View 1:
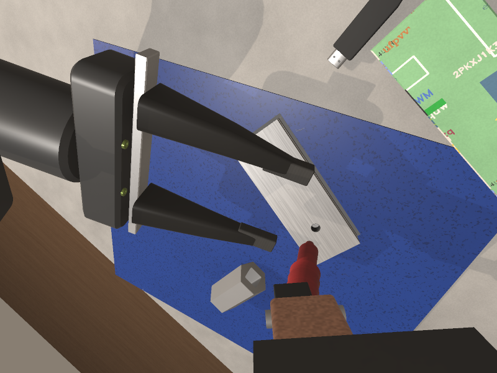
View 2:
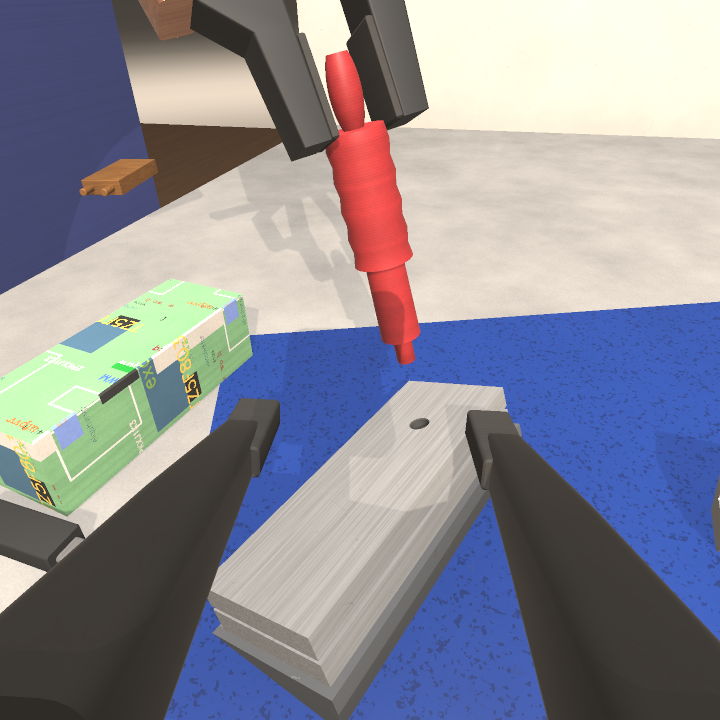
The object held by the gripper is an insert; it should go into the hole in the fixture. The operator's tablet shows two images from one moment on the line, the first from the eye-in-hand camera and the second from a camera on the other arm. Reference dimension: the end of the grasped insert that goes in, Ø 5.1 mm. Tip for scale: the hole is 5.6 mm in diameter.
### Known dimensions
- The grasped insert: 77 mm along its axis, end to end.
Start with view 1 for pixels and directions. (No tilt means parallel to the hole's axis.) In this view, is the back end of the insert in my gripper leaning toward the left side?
Yes

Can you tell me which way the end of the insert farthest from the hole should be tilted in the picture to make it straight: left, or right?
Right

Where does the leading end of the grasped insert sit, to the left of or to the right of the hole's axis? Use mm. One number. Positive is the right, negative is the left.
-4.3

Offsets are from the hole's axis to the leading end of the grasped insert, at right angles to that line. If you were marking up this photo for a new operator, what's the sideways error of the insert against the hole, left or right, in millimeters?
Left, 4.3 mm
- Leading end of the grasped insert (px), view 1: (309, 244)
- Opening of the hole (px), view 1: (315, 227)
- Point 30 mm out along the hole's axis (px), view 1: (317, 250)
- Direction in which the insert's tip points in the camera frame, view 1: [0.28, -0.29, 0.91]
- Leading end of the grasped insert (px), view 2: (406, 359)
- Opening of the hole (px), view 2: (419, 423)
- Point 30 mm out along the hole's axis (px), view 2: (394, 334)
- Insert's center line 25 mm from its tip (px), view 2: (387, 277)
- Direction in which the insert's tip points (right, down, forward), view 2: [0.23, 0.85, 0.47]
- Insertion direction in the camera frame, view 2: [0.28, 0.88, 0.39]
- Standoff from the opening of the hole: 23.3 mm
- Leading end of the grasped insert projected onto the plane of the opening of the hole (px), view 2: (425, 429)
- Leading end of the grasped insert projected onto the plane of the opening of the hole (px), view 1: (308, 227)
